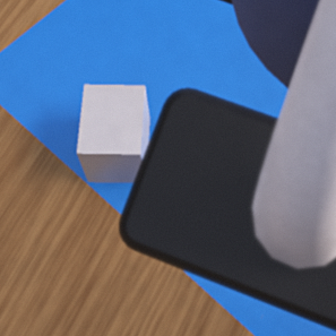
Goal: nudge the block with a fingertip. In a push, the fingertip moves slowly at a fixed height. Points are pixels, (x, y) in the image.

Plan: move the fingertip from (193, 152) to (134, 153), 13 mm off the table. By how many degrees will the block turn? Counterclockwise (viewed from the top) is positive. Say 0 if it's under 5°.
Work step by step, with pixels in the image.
In the image, it goes mostly left.
The center of mass is at (115, 134). Projected to the push's height, it's at (117, 140).
The push's line passes below the center of mass.
Pushing left, below the center of mass, turns it clockwise.
Answer: -22
